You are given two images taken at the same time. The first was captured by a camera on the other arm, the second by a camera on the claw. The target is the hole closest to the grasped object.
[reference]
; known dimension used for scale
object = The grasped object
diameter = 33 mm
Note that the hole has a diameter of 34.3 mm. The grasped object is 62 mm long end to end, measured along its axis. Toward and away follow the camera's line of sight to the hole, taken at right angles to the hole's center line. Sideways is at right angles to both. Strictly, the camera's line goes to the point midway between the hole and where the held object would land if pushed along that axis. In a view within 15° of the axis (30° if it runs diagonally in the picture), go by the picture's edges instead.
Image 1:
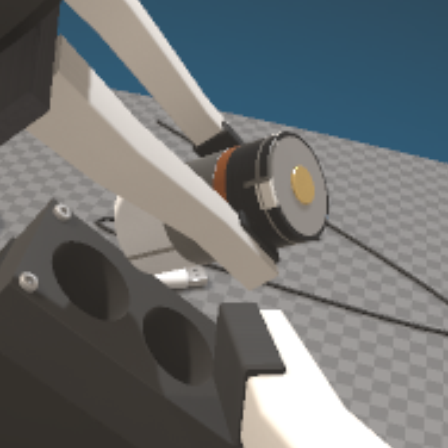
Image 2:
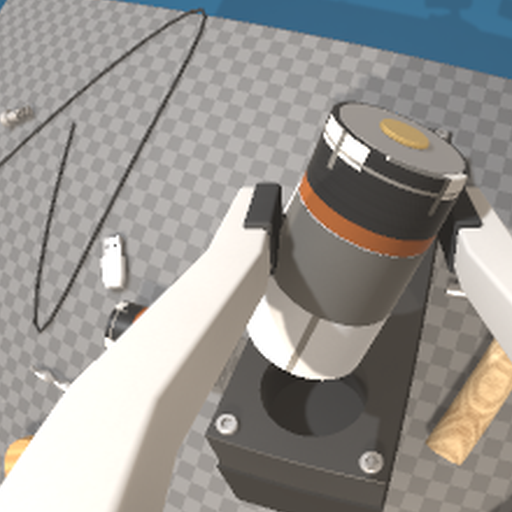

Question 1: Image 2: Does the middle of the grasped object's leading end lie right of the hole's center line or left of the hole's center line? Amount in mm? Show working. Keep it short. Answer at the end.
Tip at [305, 333], hole at [314, 388]
Gap along the axis ≈ 31.0 mm
Pushed straight in, it lands at [310, 386]
Its miss has a component of 3.8 px left
Scale that way ≈ 3.19 px/mm
Offset = 3.8 / 3.19 = 1.2 mm
Answer: 1.2 mm left
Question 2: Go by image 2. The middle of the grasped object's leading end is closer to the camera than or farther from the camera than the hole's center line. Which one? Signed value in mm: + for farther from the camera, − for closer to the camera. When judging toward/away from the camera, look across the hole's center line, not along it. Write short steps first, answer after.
Image 2: tip at [305, 333], hole at [314, 388]
Image 1: tip at [147, 226], hole at [91, 280]
Let g be the gap along the axis, d the offset away from image 2's camera, and s the offset to the right in image 2
s ≈ -1.2 mm
In image 2 it looks 15.2 mm out along the axis: 0.46 g + 0.89 d + 0.01 s = 15.2
In image 1 it looks 26.0 mm out along the axis: 0.81 g + 0.35 d - 0.47 s = 26.0
Solving: g = 30.9 mm, d = 1.1 mm
Answer: 1.1
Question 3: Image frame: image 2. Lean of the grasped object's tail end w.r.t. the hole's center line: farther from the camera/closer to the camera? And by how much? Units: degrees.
10 degrees farther
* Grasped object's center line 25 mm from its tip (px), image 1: [205, 211]
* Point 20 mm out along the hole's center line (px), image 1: [126, 247]
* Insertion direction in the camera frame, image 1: [-0.58, 0.59, 0.56]
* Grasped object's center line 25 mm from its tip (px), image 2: [340, 264]
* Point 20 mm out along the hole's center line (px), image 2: [311, 356]
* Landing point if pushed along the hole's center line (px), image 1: [93, 278]
